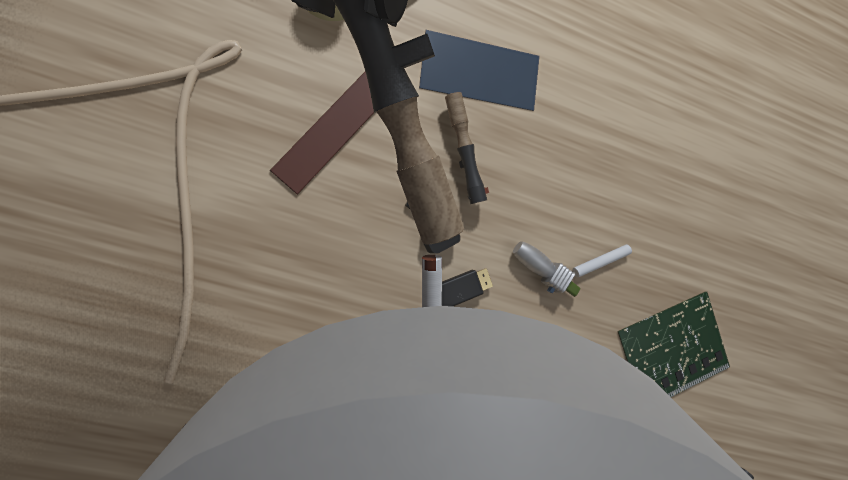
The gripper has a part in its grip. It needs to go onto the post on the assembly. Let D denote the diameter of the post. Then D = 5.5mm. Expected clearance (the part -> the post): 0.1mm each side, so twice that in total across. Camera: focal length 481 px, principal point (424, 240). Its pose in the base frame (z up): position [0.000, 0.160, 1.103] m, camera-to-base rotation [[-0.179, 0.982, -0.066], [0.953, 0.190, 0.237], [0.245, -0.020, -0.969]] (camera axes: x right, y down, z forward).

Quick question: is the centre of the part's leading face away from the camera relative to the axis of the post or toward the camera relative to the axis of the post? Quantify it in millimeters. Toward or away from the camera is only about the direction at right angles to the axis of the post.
Away, 4 mm
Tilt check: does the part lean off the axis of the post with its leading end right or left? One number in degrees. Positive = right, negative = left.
19.8
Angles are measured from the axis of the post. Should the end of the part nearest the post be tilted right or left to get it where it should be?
left
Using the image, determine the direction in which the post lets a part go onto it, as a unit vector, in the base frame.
[0.92, 0.25, -0.29]
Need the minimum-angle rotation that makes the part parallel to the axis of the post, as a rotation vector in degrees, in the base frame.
[-7, 7, -17]
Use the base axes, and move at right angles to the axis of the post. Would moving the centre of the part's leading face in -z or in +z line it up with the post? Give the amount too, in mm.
+z, 3 mm
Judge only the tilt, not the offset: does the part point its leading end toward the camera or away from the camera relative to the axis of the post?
Toward
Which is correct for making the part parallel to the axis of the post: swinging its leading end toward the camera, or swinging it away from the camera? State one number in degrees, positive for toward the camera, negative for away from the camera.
-2.7
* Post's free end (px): (432, 257)
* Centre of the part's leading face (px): (443, 236)
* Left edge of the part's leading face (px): (422, 243)
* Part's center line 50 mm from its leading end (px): (379, 55)
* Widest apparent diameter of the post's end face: 20 px
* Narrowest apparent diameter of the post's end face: 6 px
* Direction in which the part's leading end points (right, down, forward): [0.34, 0.92, 0.21]
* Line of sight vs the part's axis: 77.5 degrees
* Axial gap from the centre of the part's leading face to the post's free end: 5 mm
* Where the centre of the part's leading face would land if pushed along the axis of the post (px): (443, 252)
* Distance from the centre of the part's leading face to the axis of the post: 5 mm
